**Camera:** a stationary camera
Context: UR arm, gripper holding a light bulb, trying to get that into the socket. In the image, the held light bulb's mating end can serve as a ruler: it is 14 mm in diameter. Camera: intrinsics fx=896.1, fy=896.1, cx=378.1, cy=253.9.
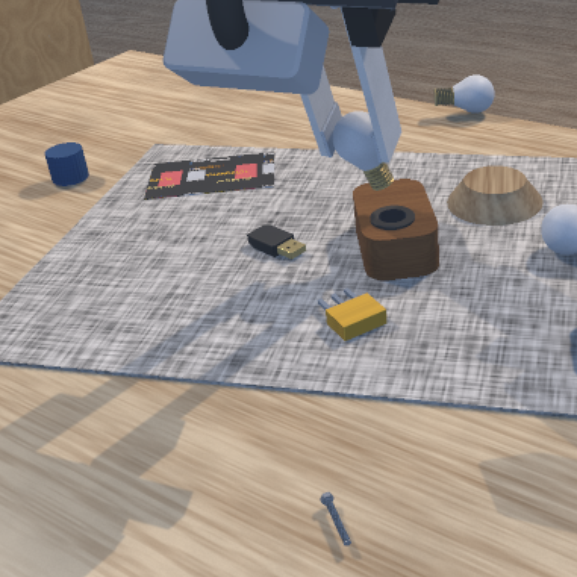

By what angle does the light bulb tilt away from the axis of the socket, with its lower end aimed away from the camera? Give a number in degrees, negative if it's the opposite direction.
1
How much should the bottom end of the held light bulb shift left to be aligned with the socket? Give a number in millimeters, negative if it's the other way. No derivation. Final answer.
-3.8
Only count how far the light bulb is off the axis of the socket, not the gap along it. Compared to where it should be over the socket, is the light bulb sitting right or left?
left
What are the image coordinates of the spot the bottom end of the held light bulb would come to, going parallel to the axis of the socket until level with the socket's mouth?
(384, 206)
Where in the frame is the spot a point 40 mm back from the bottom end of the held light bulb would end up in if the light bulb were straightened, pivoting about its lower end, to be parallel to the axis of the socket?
(378, 116)
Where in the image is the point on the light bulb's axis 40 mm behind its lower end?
(351, 123)
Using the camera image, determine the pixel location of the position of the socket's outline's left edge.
(378, 216)
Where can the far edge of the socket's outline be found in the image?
(391, 209)
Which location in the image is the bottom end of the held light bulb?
(383, 183)
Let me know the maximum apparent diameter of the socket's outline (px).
28 px
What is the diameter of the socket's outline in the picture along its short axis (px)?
14 px
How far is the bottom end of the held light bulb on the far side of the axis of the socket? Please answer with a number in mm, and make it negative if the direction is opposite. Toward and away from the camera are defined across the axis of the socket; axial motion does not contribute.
11.2
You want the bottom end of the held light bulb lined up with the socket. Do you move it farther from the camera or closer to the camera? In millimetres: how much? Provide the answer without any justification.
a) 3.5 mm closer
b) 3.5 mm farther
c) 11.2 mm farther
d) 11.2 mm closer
d
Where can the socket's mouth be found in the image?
(392, 215)
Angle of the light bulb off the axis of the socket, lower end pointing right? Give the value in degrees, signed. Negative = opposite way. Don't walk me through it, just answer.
22
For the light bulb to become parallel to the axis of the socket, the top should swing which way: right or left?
Right
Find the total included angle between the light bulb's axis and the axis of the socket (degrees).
22 degrees
